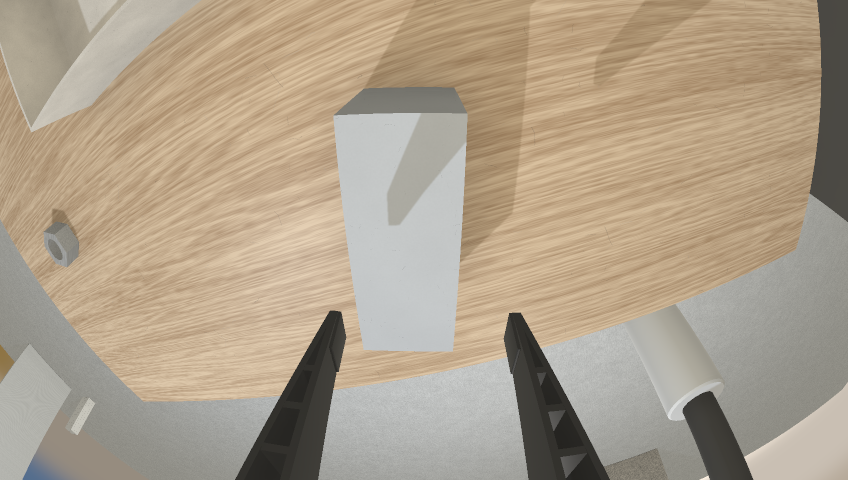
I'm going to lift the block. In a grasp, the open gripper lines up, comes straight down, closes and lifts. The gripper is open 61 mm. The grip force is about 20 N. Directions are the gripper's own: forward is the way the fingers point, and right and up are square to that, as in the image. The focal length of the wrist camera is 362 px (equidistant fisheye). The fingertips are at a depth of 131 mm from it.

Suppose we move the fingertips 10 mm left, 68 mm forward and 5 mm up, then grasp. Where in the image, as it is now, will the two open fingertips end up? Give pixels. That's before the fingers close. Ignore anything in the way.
(348, 223) and (465, 224)

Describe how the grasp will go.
It's held firmly, and lifts cleanly.

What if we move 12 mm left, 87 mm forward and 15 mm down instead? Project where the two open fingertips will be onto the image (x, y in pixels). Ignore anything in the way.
(355, 237) and (457, 238)

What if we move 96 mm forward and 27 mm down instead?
(377, 246) and (474, 247)

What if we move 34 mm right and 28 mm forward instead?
(434, 279) and (568, 278)

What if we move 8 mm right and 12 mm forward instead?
(369, 304) and (521, 304)
